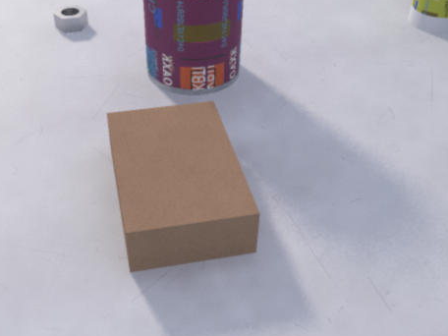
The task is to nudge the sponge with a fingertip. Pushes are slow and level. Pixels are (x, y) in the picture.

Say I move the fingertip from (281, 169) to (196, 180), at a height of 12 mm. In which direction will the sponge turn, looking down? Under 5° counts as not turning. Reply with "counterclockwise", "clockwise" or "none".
none
